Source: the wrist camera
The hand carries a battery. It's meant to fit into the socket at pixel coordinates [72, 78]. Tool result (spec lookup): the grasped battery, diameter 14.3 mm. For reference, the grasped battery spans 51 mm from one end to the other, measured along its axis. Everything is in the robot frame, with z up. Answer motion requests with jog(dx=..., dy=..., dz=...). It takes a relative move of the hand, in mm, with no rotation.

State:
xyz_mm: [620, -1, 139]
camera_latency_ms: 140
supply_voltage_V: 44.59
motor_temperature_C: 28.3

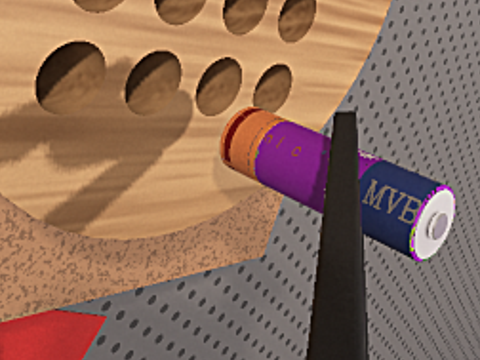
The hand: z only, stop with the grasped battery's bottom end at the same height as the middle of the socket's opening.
jog(dx=0, dy=0, dz=-17)

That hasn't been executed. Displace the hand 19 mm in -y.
jog(dx=0, dy=-19, dz=0)
